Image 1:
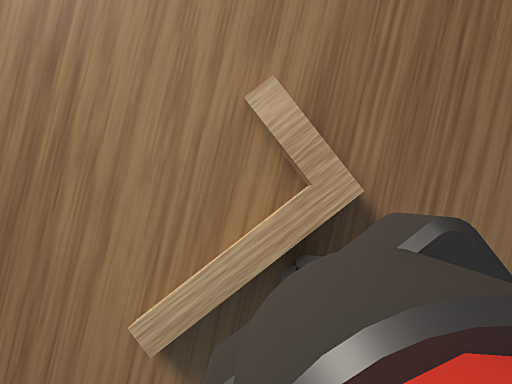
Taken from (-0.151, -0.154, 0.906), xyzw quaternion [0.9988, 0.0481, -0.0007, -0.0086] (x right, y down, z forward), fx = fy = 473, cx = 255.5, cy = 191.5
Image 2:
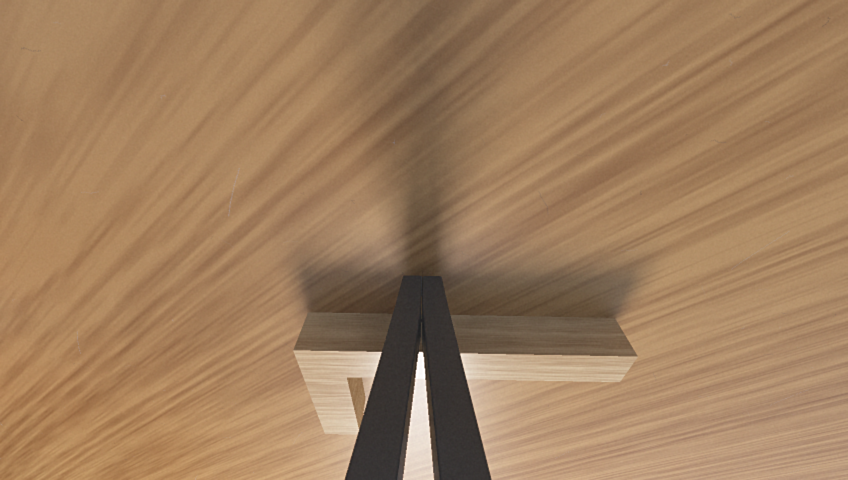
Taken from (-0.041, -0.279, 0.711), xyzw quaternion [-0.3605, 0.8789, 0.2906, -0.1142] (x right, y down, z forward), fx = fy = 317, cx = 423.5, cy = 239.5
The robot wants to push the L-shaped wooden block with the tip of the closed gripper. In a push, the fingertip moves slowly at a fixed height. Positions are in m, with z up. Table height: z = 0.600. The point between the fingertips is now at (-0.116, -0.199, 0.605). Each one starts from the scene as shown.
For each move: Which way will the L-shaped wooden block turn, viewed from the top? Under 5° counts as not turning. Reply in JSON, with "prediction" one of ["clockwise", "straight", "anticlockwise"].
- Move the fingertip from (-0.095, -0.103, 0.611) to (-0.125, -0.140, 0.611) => {"prediction": "straight"}
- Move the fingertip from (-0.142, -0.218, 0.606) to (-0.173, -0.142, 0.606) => {"prediction": "clockwise"}
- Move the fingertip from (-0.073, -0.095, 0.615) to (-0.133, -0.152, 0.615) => {"prediction": "straight"}
